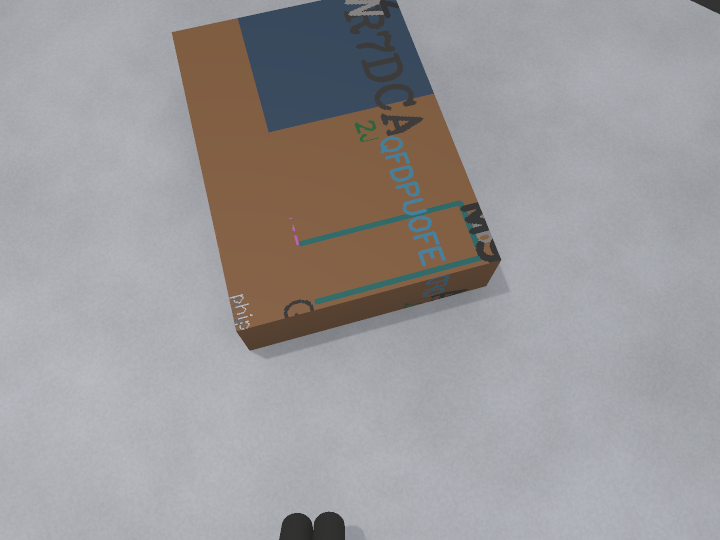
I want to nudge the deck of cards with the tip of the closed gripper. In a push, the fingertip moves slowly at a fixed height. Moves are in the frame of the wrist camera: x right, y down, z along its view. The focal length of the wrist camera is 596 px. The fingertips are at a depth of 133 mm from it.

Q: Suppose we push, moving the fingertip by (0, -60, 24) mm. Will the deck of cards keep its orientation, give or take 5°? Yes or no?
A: Yes

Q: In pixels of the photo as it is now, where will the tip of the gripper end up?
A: (319, 259)

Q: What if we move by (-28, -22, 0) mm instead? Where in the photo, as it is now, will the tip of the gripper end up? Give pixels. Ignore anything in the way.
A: (187, 427)

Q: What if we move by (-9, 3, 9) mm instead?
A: (277, 524)
